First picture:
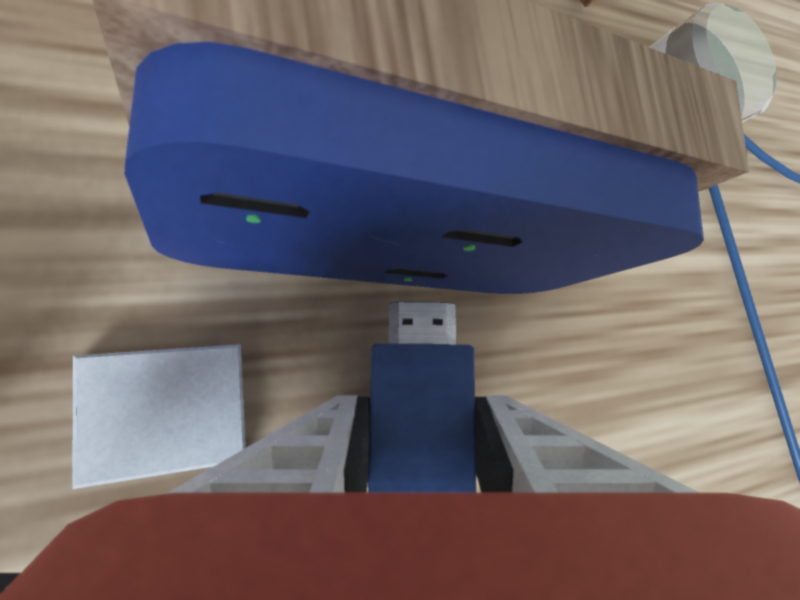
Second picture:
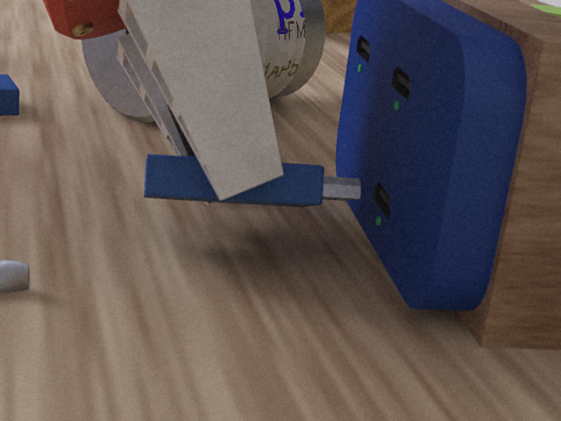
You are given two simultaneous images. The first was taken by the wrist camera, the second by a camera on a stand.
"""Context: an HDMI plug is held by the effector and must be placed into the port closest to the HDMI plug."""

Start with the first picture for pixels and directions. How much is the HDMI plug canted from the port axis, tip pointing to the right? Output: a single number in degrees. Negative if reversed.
1
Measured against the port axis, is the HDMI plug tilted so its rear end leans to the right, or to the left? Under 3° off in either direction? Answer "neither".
neither
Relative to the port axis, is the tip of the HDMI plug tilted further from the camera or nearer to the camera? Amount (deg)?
0°
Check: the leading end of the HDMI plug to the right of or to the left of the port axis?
Right
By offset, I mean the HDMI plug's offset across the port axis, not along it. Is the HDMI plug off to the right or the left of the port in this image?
The right
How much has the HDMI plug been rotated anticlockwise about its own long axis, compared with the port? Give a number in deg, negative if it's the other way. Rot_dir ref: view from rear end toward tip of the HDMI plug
22
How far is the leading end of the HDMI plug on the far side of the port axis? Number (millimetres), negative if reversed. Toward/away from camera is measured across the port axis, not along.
-2
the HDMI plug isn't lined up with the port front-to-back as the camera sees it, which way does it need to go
back, away from the camera
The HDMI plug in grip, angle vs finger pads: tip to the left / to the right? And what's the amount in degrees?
Right, 1°
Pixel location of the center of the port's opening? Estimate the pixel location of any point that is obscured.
(417, 273)
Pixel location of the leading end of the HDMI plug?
(422, 303)
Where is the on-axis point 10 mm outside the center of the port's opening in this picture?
(417, 318)
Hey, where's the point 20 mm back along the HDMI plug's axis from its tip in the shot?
(421, 399)
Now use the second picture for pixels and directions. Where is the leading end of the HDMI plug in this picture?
(354, 189)
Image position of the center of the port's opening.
(382, 199)
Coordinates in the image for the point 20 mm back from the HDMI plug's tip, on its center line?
(265, 184)
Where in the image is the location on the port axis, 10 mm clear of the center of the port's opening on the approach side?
(339, 196)
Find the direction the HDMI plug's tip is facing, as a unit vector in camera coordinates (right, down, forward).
[0.99, 0.06, 0.16]
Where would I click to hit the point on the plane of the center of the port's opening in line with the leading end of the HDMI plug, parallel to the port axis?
(384, 191)
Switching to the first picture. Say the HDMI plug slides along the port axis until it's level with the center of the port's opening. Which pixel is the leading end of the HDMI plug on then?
(422, 271)
